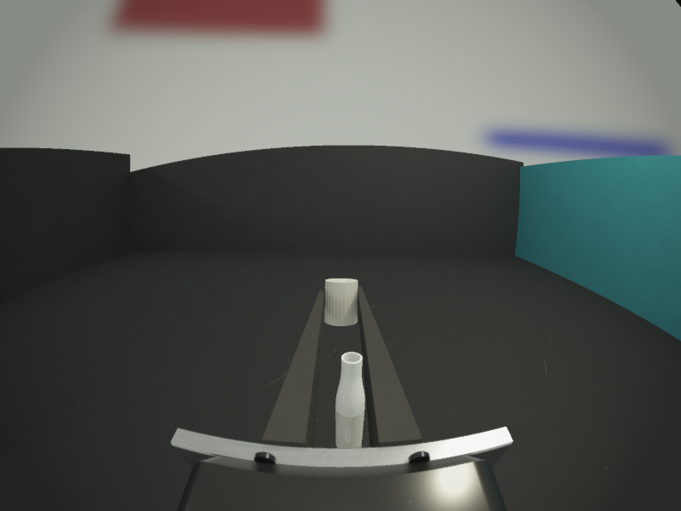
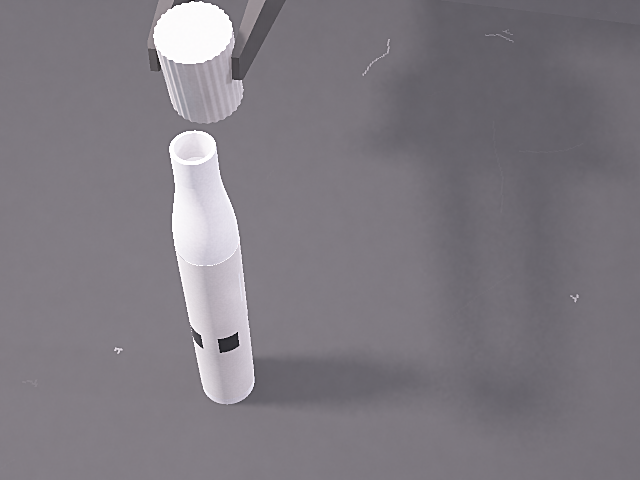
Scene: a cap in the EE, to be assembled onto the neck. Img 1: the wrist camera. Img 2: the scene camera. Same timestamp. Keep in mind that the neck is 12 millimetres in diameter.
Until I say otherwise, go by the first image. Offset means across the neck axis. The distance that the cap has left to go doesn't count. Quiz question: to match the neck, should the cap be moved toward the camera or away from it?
Toward it
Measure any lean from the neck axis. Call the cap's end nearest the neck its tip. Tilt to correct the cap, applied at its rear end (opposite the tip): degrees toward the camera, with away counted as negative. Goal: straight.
10°
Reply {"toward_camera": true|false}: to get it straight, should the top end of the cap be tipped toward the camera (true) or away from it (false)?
{"toward_camera": true}
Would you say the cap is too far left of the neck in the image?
Yes
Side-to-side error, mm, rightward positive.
-6.4 mm
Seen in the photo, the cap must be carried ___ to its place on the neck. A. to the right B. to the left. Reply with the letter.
A
